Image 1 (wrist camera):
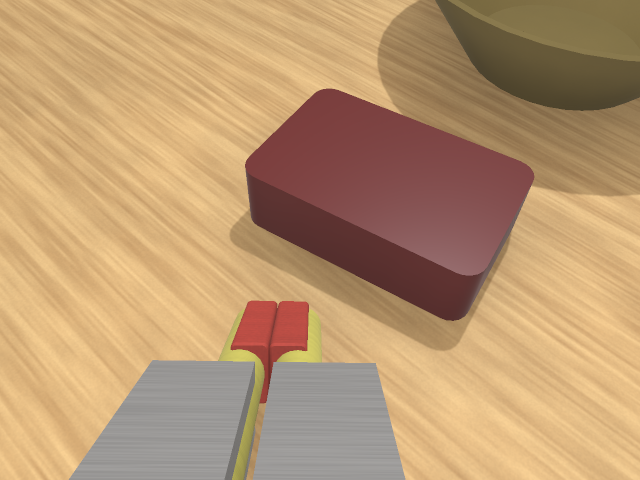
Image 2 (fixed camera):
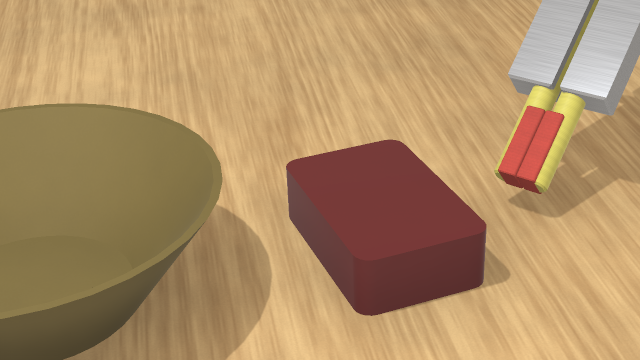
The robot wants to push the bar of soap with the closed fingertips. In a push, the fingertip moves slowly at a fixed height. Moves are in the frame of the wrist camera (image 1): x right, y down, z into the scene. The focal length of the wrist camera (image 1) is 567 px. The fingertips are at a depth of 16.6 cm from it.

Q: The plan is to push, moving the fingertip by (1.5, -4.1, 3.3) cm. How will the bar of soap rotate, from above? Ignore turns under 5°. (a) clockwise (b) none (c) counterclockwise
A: a
